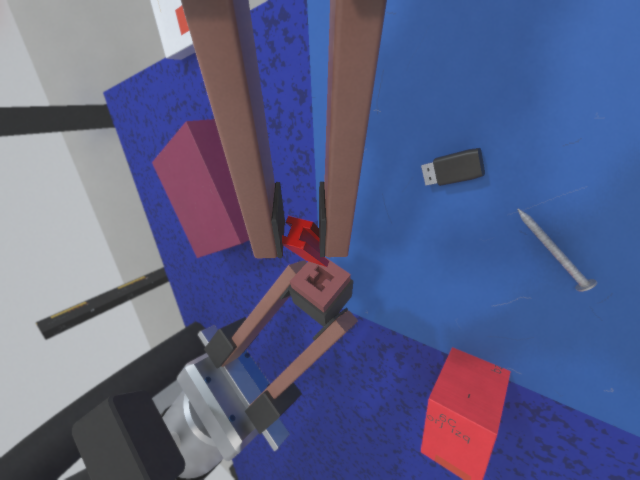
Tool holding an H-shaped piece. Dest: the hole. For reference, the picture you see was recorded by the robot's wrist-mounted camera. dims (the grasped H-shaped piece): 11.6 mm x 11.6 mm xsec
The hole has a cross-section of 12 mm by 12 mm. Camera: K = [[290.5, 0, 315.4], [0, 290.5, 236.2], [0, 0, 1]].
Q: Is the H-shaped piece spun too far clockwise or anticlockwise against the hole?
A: anticlockwise
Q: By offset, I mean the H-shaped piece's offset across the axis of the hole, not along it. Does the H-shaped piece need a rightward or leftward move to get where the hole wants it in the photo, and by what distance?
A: Leftward, 1.8 mm
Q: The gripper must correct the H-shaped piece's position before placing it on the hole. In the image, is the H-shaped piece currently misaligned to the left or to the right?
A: To the right
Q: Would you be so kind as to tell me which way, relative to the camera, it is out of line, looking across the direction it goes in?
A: Toward the camera
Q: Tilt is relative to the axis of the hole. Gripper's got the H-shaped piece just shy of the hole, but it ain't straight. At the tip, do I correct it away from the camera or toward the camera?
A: Toward
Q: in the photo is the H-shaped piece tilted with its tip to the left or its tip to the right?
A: right
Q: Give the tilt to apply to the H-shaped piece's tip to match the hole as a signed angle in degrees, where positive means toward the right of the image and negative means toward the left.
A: -16°
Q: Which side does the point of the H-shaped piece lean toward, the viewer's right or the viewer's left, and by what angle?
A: The viewer's right, 16°
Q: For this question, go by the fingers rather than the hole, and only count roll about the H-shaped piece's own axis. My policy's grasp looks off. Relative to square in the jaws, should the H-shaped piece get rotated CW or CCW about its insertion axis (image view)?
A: CCW
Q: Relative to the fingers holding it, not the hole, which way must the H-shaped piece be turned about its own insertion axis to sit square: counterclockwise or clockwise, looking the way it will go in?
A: Counterclockwise
